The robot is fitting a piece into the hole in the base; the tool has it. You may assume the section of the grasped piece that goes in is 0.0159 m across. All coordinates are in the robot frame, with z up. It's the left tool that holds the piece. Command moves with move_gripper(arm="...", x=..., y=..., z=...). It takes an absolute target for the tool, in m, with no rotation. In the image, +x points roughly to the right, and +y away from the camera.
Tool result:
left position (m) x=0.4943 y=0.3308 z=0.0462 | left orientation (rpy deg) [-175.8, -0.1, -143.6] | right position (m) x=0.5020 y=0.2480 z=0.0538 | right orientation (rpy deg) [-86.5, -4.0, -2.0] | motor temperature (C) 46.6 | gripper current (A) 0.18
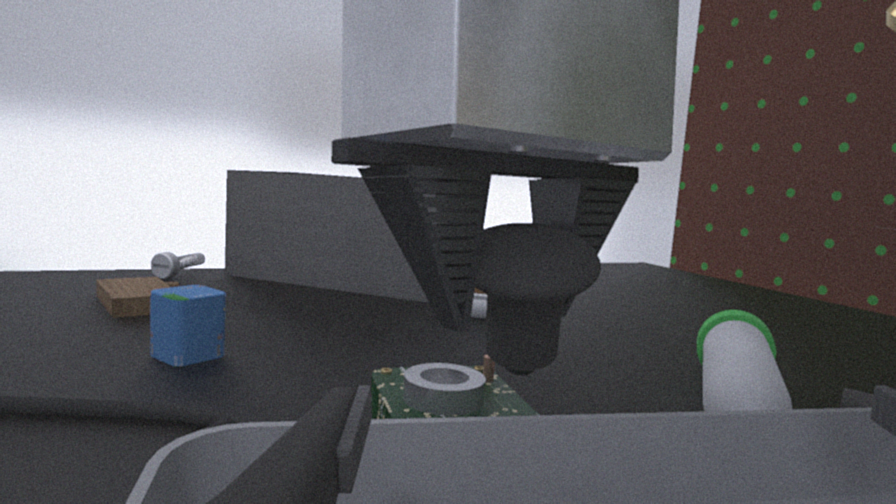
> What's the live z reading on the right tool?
0.0538

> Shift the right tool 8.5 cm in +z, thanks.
move_gripper(arm="right", x=0.5020, y=0.2480, z=0.1388)
